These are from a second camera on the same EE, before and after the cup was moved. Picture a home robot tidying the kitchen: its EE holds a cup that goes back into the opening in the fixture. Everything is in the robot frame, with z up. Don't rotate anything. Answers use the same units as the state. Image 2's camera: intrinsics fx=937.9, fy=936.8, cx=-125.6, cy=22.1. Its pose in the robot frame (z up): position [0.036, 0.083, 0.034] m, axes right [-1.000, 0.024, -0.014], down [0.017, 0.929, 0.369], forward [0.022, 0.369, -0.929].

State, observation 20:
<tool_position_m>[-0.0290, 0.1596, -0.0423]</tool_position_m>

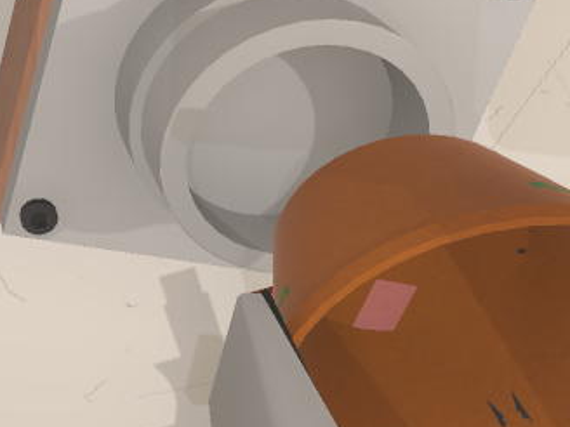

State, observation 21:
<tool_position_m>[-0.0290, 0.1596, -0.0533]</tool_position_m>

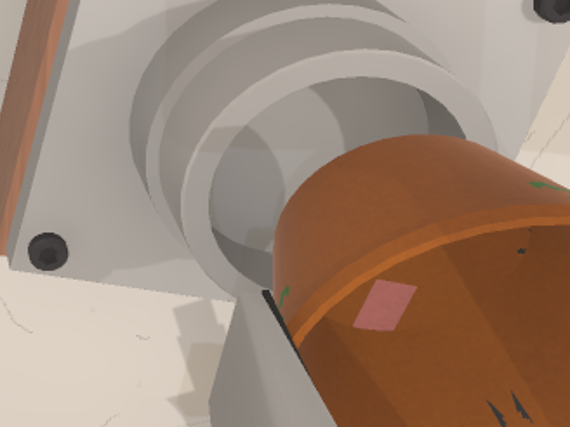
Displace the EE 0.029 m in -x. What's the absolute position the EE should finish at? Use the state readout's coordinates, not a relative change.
[-0.0580, 0.1596, -0.0533]
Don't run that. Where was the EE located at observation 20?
[-0.0290, 0.1596, -0.0423]
